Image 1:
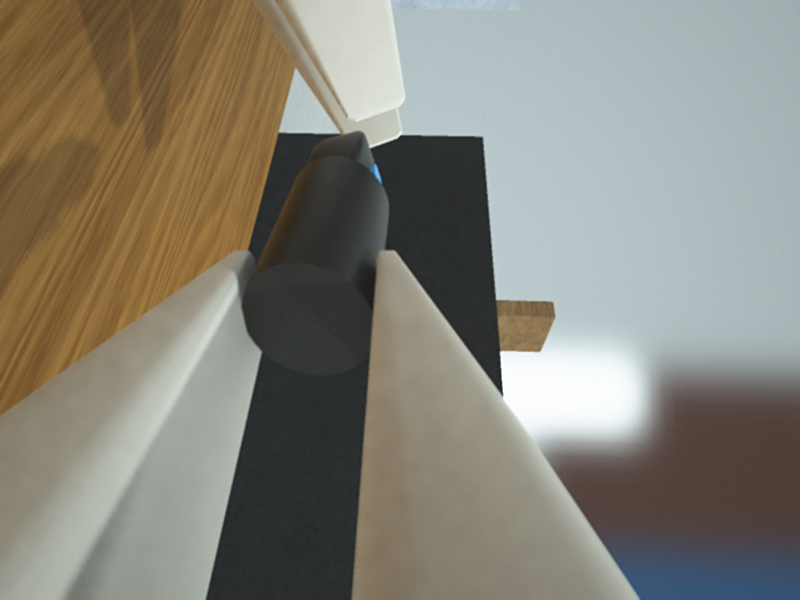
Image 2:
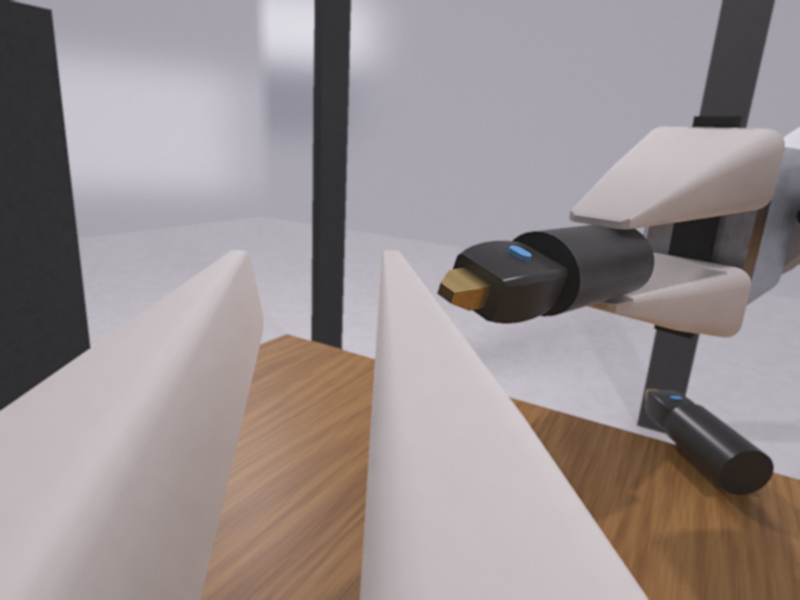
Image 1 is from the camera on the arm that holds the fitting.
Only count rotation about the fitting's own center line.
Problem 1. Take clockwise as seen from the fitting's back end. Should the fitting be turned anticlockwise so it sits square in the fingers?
No
